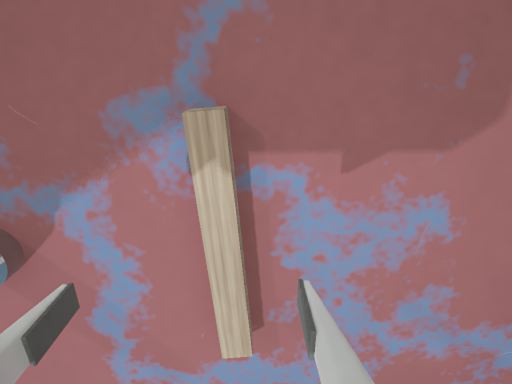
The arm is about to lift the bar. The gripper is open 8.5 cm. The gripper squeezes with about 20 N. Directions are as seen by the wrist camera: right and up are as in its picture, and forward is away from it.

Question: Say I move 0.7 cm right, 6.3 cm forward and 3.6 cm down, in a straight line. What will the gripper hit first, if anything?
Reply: Nothing

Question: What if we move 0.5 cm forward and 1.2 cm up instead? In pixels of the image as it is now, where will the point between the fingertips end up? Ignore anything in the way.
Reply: (190, 259)

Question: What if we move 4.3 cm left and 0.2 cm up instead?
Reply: (77, 287)
